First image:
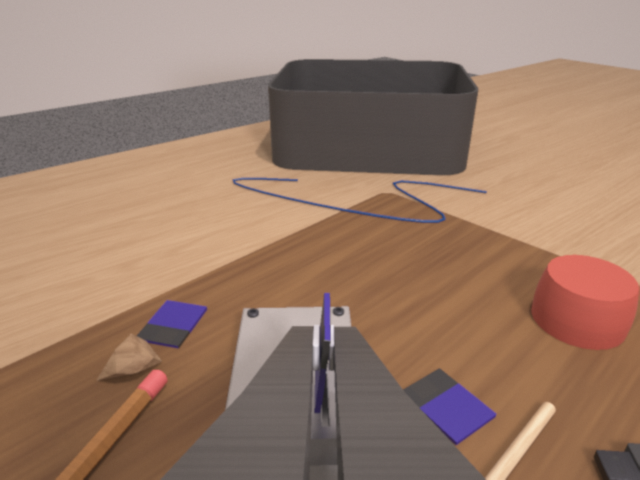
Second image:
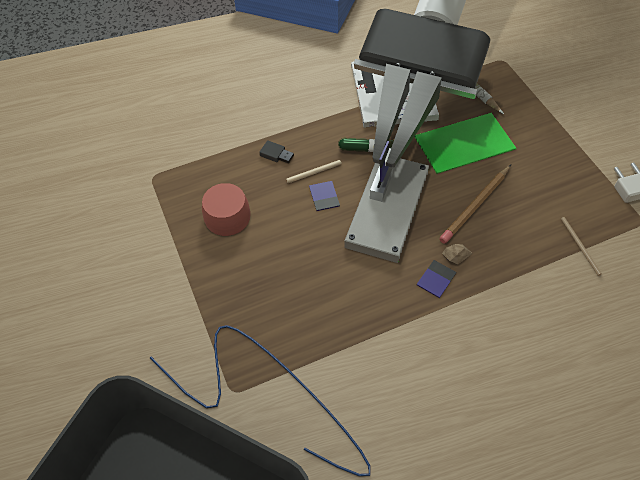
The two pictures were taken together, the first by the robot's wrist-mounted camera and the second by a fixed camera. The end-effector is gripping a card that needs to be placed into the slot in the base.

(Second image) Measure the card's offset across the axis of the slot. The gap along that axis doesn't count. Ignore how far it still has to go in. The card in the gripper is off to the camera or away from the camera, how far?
Away from the camera, 0.9 mm.

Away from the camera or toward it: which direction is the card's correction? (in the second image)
Toward the camera.

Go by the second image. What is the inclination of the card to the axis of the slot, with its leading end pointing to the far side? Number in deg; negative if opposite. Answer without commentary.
-1

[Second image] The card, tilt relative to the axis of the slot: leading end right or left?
Right

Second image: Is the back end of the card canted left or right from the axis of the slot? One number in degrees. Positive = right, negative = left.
-6

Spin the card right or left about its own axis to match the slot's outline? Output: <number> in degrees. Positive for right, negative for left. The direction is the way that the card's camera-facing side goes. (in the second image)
2
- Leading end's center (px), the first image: (317, 386)
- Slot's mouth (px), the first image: (324, 397)
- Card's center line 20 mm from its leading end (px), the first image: (323, 343)
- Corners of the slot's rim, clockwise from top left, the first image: (320, 373), (327, 372), (329, 425), (322, 425)
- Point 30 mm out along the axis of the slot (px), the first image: (324, 334)
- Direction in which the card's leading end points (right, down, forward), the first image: [-0.10, 0.86, 0.50]
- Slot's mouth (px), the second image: (381, 178)
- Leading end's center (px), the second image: (385, 172)
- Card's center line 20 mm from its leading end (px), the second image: (384, 158)
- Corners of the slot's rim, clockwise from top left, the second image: (384, 168), (386, 169), (379, 187), (377, 187)
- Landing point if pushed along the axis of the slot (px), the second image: (384, 177)
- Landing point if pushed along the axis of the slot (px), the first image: (317, 401)

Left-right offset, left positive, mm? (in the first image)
2.6 mm

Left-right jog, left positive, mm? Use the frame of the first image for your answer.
-2.6 mm
